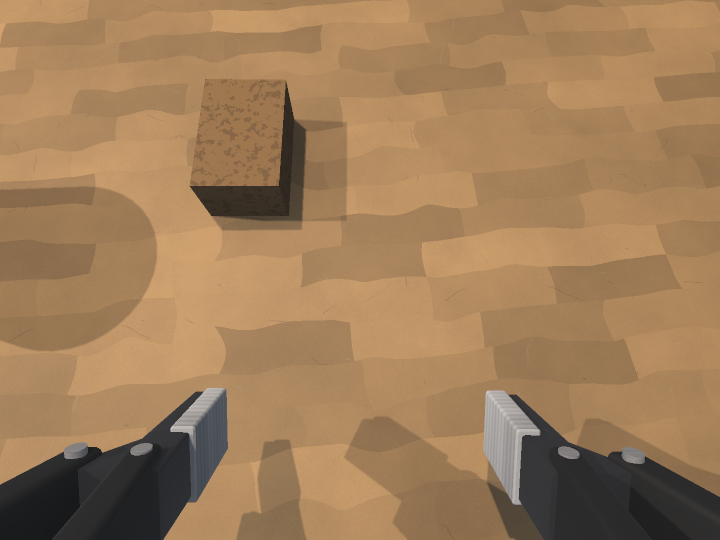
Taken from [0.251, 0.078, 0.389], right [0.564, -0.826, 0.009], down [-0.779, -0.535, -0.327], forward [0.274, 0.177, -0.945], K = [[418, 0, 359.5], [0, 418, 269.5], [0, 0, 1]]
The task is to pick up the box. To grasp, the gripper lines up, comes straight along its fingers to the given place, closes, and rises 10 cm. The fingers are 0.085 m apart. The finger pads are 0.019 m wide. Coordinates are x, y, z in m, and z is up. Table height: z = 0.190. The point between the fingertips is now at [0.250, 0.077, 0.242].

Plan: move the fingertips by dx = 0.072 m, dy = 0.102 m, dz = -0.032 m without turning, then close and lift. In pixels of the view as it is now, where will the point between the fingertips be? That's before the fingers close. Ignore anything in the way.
[268, 168]

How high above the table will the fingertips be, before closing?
0.020 m

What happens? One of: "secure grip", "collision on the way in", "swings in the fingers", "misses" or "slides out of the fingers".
secure grip

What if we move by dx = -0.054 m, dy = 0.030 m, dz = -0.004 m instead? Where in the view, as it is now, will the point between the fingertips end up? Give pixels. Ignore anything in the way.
[182, 510]
